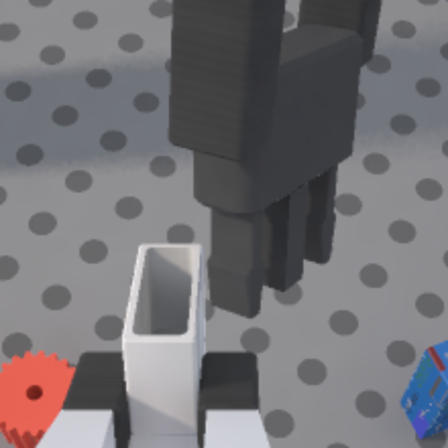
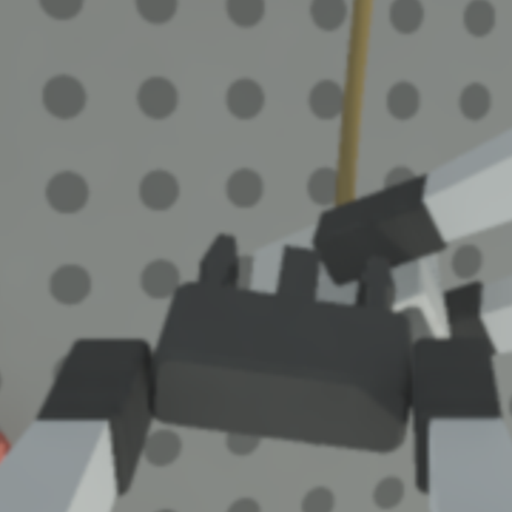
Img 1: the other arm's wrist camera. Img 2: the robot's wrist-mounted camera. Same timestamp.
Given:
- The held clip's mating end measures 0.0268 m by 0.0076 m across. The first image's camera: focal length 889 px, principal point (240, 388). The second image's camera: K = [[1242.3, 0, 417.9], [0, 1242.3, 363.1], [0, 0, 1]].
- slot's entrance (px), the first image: (165, 287)
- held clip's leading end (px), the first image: (273, 281)
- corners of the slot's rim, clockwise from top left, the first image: (146, 246), (195, 246), (187, 335), (131, 335)
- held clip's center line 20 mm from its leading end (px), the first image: (278, 159)
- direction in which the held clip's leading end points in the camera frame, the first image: [-0.02, 0.82, 0.57]
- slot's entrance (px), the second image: (345, 359)
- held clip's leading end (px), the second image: (299, 269)
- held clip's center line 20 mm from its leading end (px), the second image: (289, 340)
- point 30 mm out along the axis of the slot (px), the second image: (347, 477)
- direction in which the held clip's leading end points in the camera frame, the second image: [-0.02, -0.52, 0.86]
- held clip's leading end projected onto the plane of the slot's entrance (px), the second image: (300, 263)
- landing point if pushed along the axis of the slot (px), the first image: (272, 291)
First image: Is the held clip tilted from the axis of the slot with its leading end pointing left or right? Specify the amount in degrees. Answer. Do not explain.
1 deg left
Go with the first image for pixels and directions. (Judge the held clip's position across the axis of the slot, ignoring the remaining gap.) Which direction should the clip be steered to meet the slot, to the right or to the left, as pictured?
It should be steered to the left.
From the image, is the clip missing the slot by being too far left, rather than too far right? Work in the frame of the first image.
No
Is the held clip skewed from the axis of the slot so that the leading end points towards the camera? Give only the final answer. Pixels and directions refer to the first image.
yes
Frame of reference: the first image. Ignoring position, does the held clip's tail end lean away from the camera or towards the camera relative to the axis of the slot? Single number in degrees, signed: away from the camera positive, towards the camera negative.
2
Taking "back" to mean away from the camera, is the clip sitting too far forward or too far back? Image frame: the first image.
too far forward
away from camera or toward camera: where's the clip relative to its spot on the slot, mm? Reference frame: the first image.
toward camera, 2 mm
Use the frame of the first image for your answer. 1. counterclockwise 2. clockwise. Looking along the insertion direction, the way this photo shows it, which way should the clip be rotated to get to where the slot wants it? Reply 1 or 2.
1
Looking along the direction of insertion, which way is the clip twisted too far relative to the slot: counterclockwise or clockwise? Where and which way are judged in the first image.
clockwise
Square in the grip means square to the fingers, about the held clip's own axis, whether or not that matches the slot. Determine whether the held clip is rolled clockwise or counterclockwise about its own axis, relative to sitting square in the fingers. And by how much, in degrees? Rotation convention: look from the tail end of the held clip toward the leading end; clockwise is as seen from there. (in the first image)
9 deg clockwise
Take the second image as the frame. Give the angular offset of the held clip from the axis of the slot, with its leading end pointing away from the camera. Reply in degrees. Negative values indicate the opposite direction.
0
